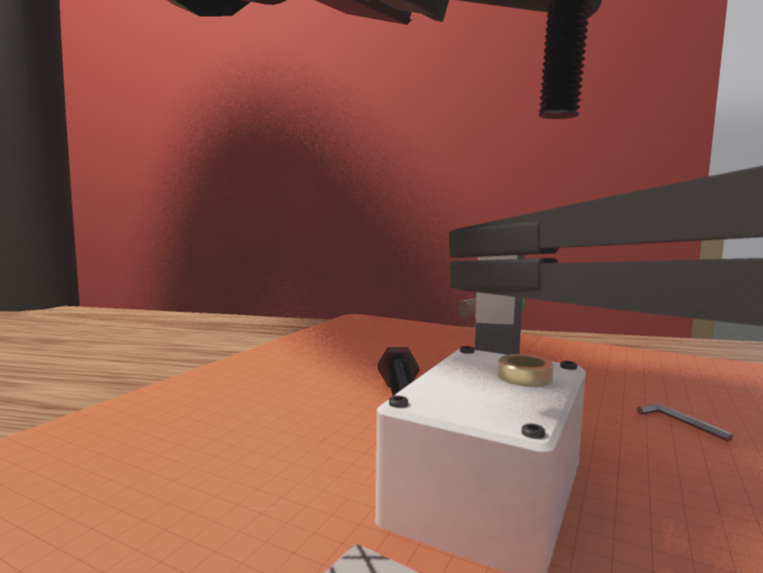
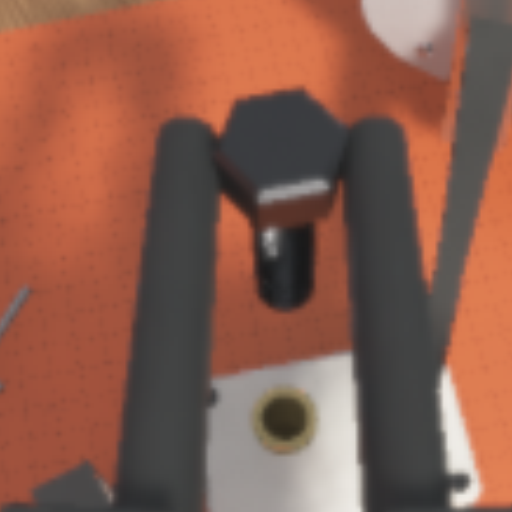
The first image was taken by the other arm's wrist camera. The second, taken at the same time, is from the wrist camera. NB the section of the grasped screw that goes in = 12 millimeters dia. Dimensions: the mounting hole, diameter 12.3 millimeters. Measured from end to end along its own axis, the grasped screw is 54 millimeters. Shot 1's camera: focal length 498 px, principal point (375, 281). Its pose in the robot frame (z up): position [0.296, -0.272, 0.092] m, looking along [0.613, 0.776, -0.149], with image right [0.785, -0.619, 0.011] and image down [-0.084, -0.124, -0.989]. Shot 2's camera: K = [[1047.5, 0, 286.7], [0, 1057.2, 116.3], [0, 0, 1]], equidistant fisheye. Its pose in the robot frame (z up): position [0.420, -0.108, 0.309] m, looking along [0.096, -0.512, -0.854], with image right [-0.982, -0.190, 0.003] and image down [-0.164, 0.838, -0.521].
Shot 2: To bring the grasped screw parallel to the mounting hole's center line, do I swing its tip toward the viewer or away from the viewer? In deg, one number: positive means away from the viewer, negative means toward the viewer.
1
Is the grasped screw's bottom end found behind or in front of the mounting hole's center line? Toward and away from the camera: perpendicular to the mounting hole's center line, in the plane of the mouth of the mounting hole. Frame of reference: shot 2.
behind
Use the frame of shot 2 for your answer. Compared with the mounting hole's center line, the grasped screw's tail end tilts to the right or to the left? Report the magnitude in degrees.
1° left
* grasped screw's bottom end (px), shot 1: (558, 116)
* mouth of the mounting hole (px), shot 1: (525, 361)
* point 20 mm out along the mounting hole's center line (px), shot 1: (529, 301)
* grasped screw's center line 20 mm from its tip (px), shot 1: (565, 45)
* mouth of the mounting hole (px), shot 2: (284, 417)
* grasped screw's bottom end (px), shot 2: (285, 285)
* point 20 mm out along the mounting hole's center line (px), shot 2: (284, 396)
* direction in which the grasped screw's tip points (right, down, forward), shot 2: [0.01, 0.54, 0.84]
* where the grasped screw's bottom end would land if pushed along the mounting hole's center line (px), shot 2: (284, 396)
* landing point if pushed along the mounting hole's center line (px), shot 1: (542, 365)
